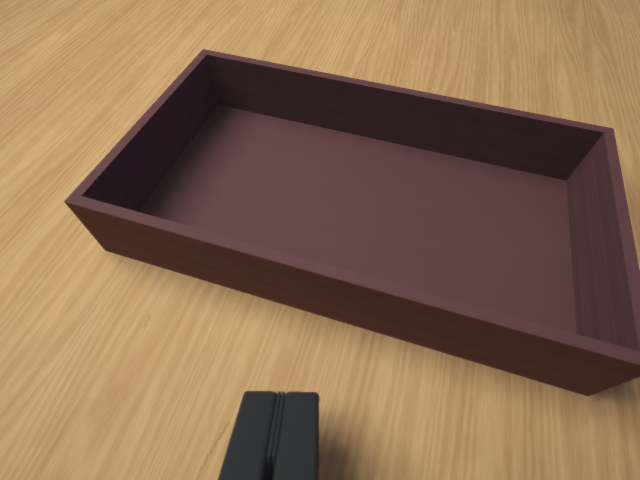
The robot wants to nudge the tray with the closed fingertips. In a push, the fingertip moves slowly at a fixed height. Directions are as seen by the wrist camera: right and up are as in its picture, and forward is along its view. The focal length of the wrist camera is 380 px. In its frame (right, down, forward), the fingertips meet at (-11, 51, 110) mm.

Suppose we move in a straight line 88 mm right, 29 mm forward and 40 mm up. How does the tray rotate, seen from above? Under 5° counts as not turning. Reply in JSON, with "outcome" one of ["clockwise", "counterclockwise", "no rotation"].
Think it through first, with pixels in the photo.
The push goes from (281, 414) to (531, 268).
In the photo, it goes mostly right.
The center of mass is at (357, 199). Projected to the push's height, it's at (358, 190).
The push's line passes below the center of mass.
Pushing right, below the center of mass, turns it counterclockwise.
Answer: {"outcome": "counterclockwise"}
